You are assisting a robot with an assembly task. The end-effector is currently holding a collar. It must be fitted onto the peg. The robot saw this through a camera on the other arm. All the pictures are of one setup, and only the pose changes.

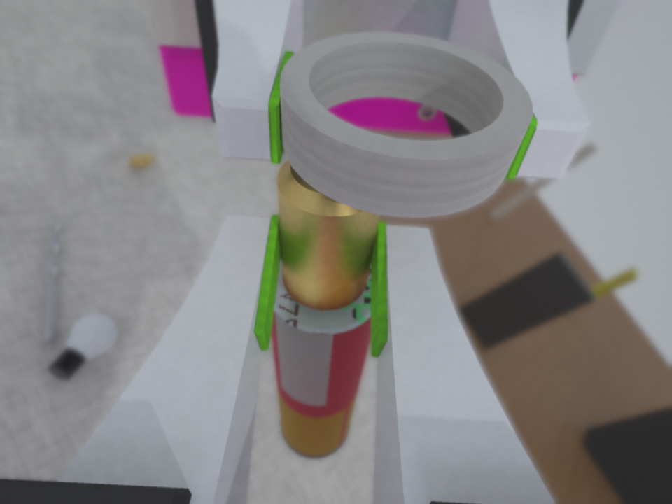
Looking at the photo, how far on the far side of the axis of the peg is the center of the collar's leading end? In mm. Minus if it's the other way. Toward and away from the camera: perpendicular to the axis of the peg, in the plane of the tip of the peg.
+3

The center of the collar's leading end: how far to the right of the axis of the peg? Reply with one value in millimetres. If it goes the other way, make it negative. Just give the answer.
+8
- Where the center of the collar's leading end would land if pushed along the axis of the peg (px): [390, 160]
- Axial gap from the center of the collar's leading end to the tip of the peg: 3 mm

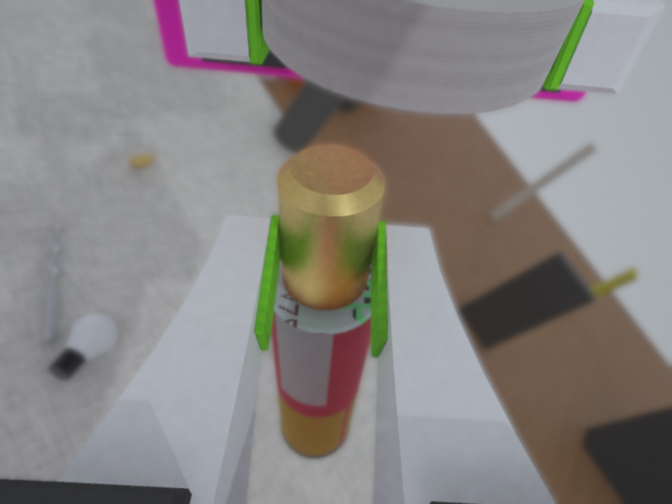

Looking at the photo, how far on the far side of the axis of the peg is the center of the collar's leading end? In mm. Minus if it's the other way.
+1

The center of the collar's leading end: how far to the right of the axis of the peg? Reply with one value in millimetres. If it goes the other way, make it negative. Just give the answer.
+7
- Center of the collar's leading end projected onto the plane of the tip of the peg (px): [381, 167]
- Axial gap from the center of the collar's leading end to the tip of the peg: 17 mm

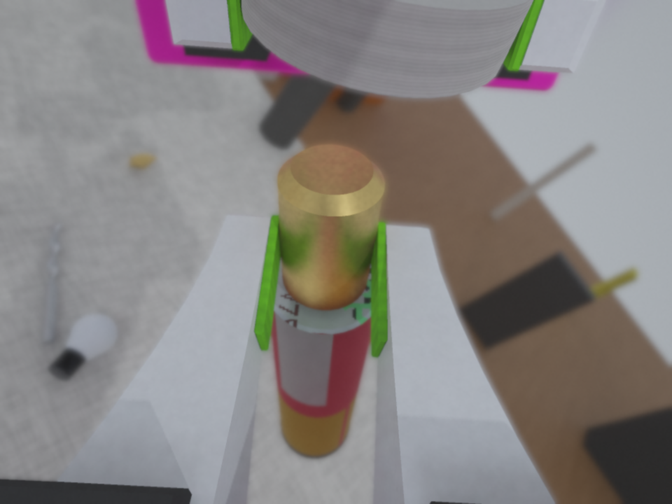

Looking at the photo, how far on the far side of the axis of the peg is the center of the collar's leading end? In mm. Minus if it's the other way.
+6

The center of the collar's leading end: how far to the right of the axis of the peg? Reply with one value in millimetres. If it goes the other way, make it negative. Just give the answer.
+4
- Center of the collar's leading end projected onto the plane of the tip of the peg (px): [360, 146]
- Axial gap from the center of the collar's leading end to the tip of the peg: 17 mm

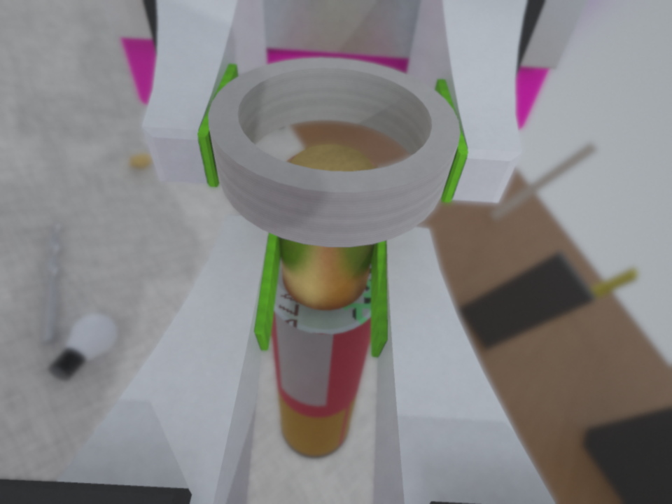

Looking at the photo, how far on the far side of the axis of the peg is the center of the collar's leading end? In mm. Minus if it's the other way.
0

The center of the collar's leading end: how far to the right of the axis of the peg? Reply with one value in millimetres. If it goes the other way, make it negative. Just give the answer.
0
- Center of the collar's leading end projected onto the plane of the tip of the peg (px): [332, 167]
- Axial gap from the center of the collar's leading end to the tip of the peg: 0 mm
